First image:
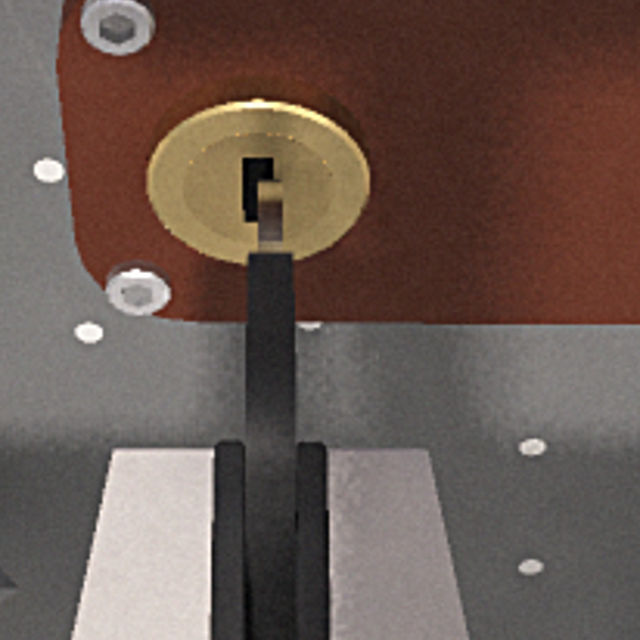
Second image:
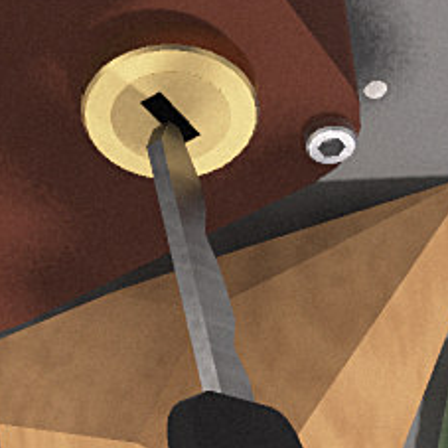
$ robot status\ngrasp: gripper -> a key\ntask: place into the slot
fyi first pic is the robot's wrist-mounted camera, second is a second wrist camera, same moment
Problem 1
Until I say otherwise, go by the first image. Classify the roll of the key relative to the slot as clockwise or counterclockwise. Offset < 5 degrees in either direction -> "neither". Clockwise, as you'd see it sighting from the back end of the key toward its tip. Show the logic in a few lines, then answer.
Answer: Across its tip, its midline runs from x=258, y=190 to x=281, y=190
Matched to the slot, that would run from x=258, y=190 to x=281, y=190
So it's rolled about 0°
Answer: neither
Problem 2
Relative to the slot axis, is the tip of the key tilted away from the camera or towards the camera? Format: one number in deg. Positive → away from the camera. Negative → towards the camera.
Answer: +19
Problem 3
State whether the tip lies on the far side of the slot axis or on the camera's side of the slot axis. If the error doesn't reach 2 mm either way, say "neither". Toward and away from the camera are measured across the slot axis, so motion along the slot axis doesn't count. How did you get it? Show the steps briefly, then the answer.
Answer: The first image: tip at x=269, y=190, slot at x=258, y=189
The second image: tip at x=165, y=128, slot at x=170, y=118
Let g be the gap along the axis, d the offset away from the first image's camera, and s the offset to the right in the first image
s ≈ 1.0 mm
In the first image it looks 0.0 mm out along the axis: 0.68 g + 0.73 d = 0.0
In the second image it looks 1.0 mm out along the axis: 0.69 g - 0.6 d + 0.4 s = 1.0
Solving: g = 0.5 mm, d = -0.4 mm
Answer: neither
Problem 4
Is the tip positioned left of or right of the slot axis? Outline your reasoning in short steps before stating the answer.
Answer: Tip at x=269, y=190, slot at x=258, y=189
Gap along the axis ≈ 0.5 mm
Pushed straight in, it lands at x=269, y=186
Its miss has a component of 11.4 px right
Scale that way ≈ 11.75 px/mm
Offset = 11.4 / 11.75 = 1.0 mm
Answer: right
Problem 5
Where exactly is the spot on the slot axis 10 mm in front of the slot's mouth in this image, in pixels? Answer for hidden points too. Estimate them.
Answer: x=256, y=273
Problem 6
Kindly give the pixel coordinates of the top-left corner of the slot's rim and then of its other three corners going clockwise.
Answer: x=242, y=156, x=274, y=156, x=273, y=221, x=243, y=221
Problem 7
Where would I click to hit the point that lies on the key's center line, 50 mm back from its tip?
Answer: x=270, y=517
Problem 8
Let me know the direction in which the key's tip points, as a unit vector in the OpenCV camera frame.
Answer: [0.01, -0.50, 0.87]
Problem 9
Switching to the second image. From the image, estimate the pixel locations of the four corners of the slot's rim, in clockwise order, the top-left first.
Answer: x=139, y=102, x=159, y=90, x=201, y=134, x=181, y=144
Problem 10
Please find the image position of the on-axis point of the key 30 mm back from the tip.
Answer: x=227, y=388
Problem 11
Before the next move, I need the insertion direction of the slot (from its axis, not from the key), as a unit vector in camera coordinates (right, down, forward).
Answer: [-0.06, -0.87, 0.49]
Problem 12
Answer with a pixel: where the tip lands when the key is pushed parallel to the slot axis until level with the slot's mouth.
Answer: x=165, y=124
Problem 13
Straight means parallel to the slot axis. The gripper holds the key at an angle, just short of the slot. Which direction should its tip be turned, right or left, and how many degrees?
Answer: Right, 10 degrees
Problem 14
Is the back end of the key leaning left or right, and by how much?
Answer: Right, 10°
